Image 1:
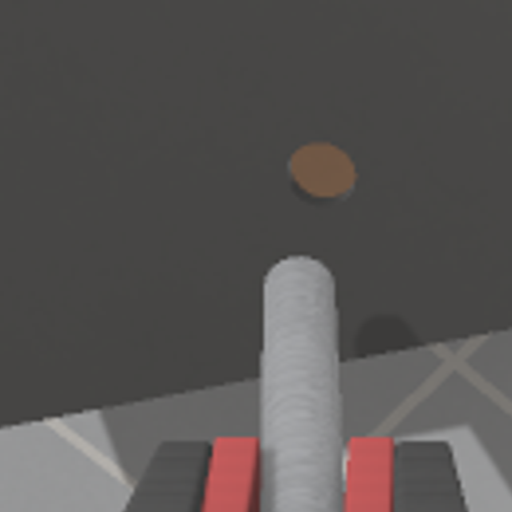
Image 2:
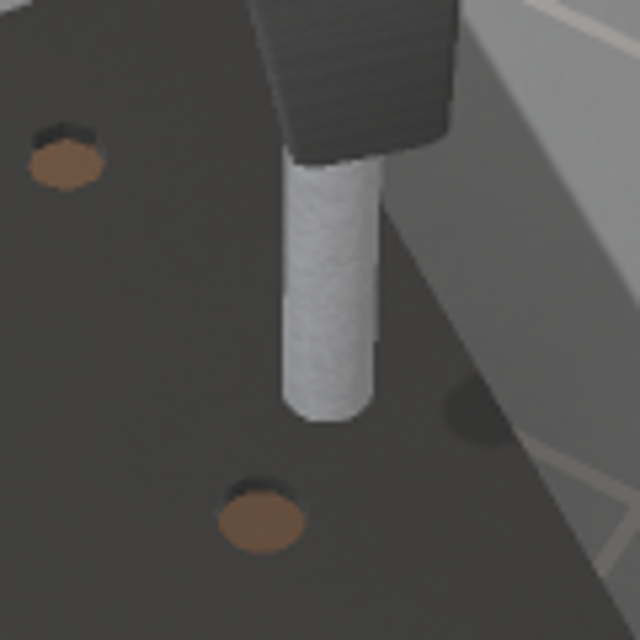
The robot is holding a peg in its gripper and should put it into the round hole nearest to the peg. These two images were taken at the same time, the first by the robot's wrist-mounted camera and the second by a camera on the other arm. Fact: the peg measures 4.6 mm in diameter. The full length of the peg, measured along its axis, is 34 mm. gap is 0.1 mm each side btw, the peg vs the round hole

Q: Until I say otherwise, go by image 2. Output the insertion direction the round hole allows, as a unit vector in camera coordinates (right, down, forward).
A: [0.03, 0.45, 0.89]
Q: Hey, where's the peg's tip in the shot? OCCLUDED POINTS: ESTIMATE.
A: (327, 394)
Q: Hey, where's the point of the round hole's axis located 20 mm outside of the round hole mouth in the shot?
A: (272, 299)
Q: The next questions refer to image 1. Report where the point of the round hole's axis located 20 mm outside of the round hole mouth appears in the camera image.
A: (275, 308)
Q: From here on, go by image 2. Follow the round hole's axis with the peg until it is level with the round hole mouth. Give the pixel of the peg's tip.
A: (320, 505)
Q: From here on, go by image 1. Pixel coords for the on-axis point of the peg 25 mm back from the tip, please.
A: (302, 496)
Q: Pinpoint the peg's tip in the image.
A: (299, 285)
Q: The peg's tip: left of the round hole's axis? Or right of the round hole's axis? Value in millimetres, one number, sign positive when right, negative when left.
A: 1
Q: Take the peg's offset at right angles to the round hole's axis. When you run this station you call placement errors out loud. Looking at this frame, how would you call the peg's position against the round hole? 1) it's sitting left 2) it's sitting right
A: 2
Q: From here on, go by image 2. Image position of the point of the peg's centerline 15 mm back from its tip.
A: (332, 185)
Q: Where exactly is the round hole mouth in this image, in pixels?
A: (262, 514)
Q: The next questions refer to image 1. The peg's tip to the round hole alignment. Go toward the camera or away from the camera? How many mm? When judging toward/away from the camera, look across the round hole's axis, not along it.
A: toward, 3 mm
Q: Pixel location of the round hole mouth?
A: (321, 175)
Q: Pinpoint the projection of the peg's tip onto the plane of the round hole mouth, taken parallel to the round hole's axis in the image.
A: (322, 216)
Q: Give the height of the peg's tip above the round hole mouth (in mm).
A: 11 mm
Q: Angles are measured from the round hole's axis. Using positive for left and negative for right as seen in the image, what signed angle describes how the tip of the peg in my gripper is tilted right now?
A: 9°
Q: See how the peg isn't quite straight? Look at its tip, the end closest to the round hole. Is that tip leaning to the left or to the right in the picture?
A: Left
